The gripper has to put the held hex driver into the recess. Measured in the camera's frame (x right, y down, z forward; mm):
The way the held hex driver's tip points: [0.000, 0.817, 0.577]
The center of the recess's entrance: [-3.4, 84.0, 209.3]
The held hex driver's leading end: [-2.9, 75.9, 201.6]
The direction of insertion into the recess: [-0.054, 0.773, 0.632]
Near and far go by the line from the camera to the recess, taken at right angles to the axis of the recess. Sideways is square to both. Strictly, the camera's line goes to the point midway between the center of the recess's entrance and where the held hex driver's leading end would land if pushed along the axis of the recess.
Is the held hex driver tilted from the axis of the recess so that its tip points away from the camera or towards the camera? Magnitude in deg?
towards, 4 degrees

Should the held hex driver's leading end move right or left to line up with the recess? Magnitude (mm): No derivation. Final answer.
right, 0.1 mm

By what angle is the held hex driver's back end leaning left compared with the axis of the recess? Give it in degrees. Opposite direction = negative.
3

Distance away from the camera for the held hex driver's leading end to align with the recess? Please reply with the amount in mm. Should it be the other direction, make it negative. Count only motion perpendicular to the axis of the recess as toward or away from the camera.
0.8
